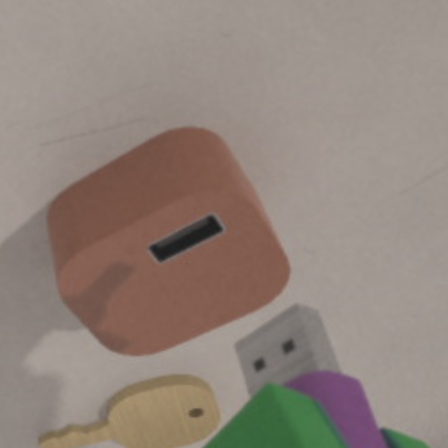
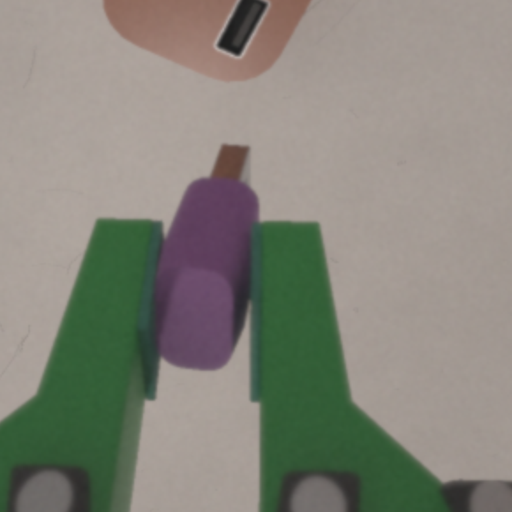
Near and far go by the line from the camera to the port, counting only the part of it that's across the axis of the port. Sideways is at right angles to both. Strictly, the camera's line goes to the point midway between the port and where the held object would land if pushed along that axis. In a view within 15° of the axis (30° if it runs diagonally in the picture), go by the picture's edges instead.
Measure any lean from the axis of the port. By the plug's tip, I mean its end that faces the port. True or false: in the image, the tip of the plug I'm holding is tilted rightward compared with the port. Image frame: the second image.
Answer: True

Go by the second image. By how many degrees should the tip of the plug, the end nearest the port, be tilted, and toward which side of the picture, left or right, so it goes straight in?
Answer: 6.8° to the left

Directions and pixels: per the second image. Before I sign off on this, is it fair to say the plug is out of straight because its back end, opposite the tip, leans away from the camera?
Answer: No

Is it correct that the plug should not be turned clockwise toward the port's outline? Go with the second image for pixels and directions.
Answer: No

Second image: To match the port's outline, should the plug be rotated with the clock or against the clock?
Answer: with

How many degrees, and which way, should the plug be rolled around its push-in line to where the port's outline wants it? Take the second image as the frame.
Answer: 25.6° clockwise.

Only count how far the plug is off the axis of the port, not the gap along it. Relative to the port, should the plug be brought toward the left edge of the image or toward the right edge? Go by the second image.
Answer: It should be brought toward the left edge.

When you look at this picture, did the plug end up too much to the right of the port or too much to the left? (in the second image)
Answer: right

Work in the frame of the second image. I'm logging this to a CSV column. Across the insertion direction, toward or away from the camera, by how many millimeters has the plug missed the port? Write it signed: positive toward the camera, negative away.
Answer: -9.8
